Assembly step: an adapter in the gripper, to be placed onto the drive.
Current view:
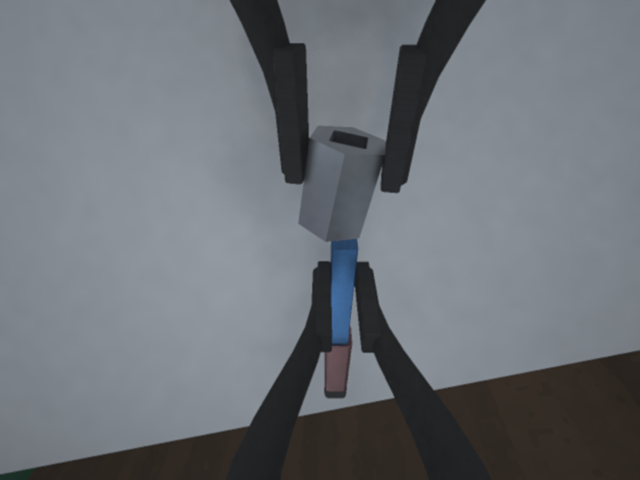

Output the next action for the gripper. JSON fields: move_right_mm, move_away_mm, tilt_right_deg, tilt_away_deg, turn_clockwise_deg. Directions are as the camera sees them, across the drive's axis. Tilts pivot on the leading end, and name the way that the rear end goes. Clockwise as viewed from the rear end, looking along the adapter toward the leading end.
{"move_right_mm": 4.8, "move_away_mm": 3.5, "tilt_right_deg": -9, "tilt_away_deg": -3, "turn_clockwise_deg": -10}

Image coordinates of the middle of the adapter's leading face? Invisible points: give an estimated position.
x=331, y=221

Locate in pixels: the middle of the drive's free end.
x=344, y=240

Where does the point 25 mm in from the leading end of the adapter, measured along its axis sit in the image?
x=347, y=147

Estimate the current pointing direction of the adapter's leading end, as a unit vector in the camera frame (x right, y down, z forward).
[-0.15, 0.77, 0.62]

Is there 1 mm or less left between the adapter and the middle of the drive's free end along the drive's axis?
no

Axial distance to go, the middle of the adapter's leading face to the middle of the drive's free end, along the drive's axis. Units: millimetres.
11.0 mm

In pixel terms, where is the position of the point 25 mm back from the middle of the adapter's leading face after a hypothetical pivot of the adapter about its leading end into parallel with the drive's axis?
x=332, y=147

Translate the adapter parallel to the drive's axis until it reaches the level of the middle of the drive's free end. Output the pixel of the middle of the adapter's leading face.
x=330, y=246
